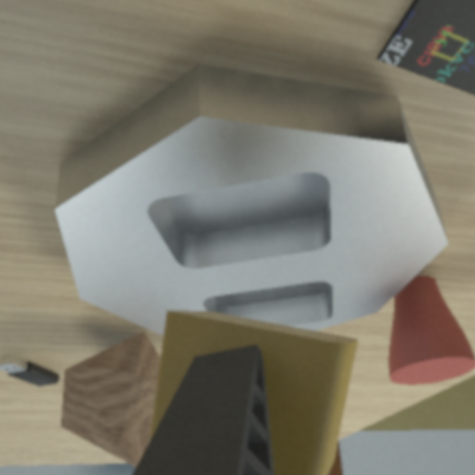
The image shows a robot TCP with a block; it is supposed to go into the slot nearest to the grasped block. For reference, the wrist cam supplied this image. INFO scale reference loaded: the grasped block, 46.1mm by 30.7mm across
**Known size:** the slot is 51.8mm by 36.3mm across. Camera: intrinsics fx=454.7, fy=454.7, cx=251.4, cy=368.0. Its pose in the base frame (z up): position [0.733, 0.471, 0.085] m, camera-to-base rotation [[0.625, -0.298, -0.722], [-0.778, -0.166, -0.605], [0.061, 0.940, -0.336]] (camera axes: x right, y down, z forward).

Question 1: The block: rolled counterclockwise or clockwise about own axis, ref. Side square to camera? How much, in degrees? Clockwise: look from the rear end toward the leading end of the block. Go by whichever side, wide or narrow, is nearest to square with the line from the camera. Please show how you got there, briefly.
Across its leading end, its midline runs from [188, 310] to [354, 341]
Square to the camera, that would run from [181, 310] to [353, 339]
So it's rolled about 16° counterclockwise
Final answer: counterclockwise, 16°
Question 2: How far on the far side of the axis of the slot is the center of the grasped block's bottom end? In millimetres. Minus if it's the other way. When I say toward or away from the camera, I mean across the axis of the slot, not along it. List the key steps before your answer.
Leading end at [266, 325], slot at [244, 227]
Gap along the axis ≈ 35.8 mm
Pushed straight in, it lands at [258, 213]
Its miss has a component of 13.0 px toward the camera
Scale that way ≈ 2.16 px/mm
Offset = 13.0 / 2.16 = 6.0 mm
Final answer: -6.0
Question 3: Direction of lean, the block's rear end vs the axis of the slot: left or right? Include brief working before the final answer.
Leading end at [266, 325]
10 mm back along its center line: [260, 362]
If it were straight, that would be at [269, 360]
The difference has a component of 9.0 px left
At about 3.82 px/mm, that's 9.0 / 3.82 = 2.4 mm
Its rear end leans asin(2.4 / 10) = 14° that way, so its leading end points right
Final answer: left
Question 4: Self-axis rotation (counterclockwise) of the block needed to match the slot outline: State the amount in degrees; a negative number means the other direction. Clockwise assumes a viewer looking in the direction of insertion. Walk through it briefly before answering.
Across its leading end, its midline runs from [188, 310] to [354, 341]
Matched to the slot, that would run from [184, 310] to [354, 340]
So it's rolled about 7° counterclockwise
Final answer: -7
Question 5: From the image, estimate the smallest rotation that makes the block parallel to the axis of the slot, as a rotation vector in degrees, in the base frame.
[-8, 31, 0]
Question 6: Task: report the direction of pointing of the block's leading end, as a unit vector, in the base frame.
[0.51, 0.13, -0.85]
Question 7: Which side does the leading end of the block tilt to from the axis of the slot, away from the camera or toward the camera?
toward
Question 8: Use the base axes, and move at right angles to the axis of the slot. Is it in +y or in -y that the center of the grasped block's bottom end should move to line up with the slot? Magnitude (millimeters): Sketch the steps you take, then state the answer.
Move right ≈ -4.2 mm, along [0.66, -0.75, 0.00]
Move away from the camera ≈ 6.0 mm, along [-0.75, -0.66, 0.00]
y: -4.2 × -0.75 + 6.0 × -0.66 = -0.8 mm
Final answer: -y, 0.8 mm
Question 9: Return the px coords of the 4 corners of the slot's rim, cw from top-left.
[139, 202], [329, 168], [331, 248], [182, 271]
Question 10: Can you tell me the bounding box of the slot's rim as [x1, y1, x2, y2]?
[139, 168, 331, 271]
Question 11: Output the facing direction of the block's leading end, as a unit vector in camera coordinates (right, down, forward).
[0.16, -0.97, -0.16]
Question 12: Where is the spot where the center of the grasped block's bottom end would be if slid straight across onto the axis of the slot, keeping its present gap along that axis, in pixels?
[252, 335]
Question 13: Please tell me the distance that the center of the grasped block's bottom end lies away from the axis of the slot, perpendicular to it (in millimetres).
7.3 mm
